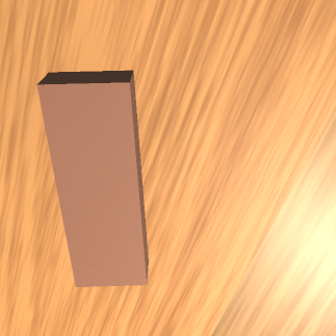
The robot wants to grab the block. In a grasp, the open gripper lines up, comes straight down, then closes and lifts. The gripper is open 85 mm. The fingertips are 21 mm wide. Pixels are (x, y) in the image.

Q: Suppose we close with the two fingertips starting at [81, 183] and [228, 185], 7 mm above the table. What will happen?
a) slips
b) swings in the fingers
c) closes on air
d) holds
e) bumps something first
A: e
